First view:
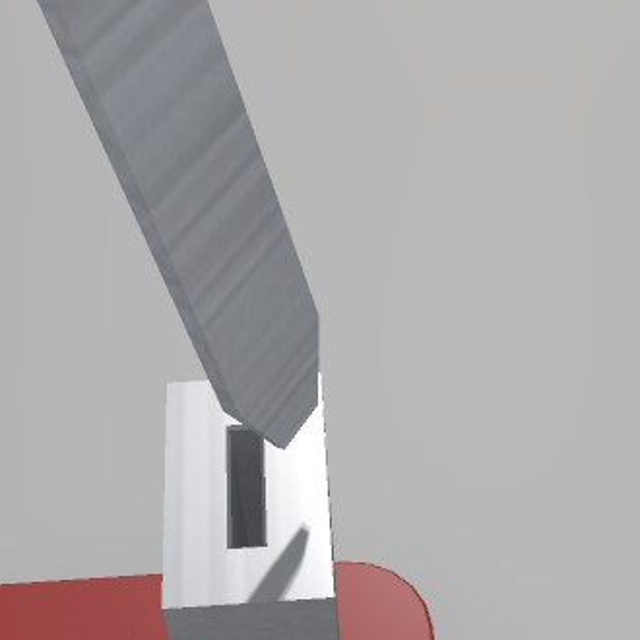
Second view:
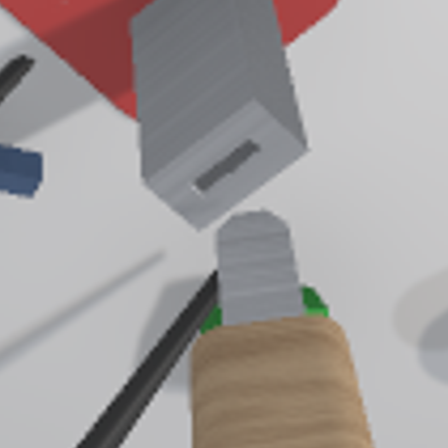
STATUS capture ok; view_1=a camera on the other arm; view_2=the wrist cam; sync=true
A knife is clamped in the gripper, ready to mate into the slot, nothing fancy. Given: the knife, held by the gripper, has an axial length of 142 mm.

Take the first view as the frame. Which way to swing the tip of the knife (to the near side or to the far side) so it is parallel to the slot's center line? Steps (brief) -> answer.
Tip at [297, 426]
30 mm back along its center line: [186, 149]
If it were straight, that would be at [272, 168]
The difference has a component of 37.3 px to the far side
At about 9.36 px/mm, that's 37.3 / 9.36 = 4.0 mm
Its rear end leans asin(4.0 / 30) = 8° that way, so its tip points to the near side
Answer: Far side
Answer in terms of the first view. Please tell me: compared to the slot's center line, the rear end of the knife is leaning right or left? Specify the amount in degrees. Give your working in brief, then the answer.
Tip at [297, 426]
30 mm back along its center line: [186, 149]
If it were straight, that would be at [272, 168]
The difference has a component of 82.5 px left
At about 13.86 px/mm, that's 82.5 / 13.86 = 6.0 mm
Its rear end leans asin(6.0 / 30) = 12° that way, so its tip points right
Answer: Left, 12 degrees
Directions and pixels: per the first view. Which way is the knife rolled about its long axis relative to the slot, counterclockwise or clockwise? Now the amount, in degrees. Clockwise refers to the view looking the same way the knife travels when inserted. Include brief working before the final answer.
Across its tip, its midline runs from [280, 448] to [314, 404]
Matched to the slot, that would run from [298, 449] to [296, 403]
So it's rolled about 34° clockwise
Answer: Clockwise, 34 degrees
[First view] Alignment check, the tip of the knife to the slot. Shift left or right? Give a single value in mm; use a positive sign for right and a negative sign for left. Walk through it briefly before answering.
Tip at [297, 426], slot at [245, 484]
Gap along the axis ≈ 8.7 mm
Pushed straight in, it lands at [303, 482]
Its miss has a component of 56.8 px right
Scale that way ≈ 10.65 px/mm
Offset = 56.8 / 10.65 = 5.3 mm
Answer: -5.3
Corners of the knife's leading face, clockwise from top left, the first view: [310, 402], [318, 405], [284, 449], [276, 447]
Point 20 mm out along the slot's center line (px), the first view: [224, 343]
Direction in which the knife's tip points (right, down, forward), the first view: [0.22, 0.64, 0.74]
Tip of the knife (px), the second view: [249, 214]
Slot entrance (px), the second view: [225, 167]
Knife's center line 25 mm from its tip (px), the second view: [257, 275]
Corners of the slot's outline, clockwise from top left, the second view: [191, 184], [249, 140], [260, 150], [202, 193]
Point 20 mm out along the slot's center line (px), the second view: [236, 235]
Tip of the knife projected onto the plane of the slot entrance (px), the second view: [244, 185]
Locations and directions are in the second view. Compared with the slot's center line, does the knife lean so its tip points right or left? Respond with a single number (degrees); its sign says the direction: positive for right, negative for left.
1
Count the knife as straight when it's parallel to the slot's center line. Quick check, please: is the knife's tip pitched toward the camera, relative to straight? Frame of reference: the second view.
No
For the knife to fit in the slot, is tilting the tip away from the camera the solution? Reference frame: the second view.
No
